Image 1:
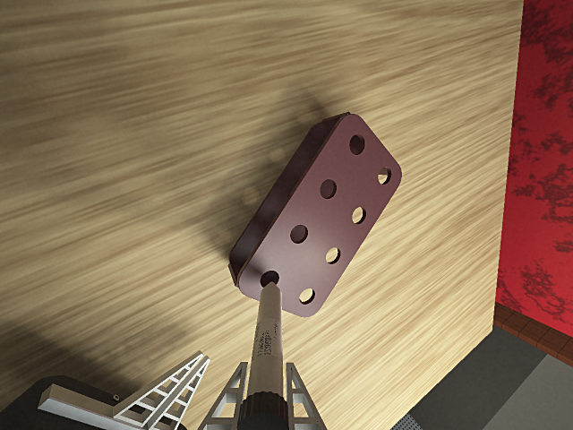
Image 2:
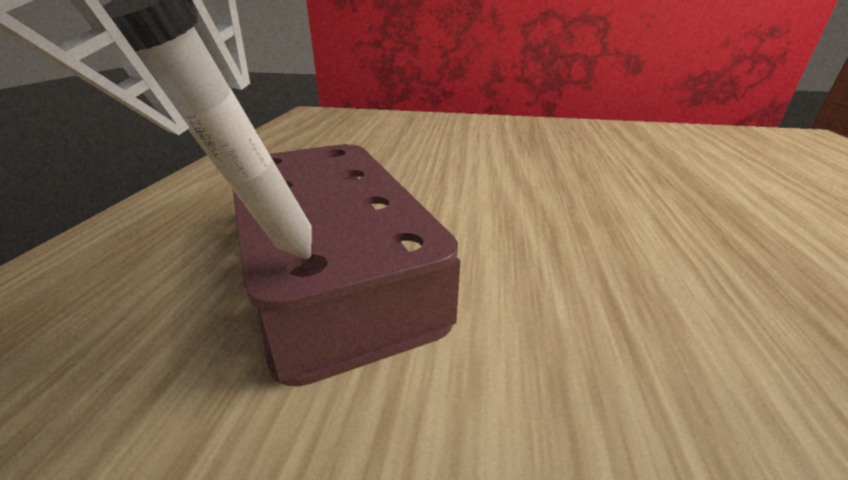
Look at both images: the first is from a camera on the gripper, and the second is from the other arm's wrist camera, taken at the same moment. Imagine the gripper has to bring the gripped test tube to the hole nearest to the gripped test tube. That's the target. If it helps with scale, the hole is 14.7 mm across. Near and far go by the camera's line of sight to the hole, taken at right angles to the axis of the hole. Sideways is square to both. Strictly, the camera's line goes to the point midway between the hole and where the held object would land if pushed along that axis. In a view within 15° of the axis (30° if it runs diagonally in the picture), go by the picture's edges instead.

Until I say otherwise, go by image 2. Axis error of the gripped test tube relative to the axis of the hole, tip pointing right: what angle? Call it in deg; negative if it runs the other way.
15.8
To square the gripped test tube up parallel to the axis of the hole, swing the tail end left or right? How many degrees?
15.8° right
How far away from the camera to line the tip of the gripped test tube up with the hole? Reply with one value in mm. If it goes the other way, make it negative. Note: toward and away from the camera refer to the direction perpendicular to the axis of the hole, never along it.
0.7
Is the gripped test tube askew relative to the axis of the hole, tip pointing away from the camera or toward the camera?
away
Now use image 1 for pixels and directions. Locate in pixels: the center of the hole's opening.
(269, 279)
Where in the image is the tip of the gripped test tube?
(271, 283)
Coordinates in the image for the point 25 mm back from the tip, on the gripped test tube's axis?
(270, 307)
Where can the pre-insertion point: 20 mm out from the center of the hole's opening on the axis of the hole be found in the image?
(279, 295)
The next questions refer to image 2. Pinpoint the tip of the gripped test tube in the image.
(306, 255)
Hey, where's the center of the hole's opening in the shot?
(307, 265)
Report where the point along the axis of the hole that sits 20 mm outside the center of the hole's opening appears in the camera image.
(298, 217)
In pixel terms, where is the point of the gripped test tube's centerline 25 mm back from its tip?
(275, 208)
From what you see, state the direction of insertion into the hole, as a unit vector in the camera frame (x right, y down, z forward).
[-0.01, 0.85, 0.52]
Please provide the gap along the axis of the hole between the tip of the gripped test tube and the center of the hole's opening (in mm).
4.6
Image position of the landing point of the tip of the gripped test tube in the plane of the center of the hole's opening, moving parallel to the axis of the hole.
(308, 265)
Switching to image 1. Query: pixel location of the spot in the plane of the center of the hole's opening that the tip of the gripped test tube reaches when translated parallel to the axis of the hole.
(269, 280)
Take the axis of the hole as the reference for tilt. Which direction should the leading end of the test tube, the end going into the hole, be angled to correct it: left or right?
left
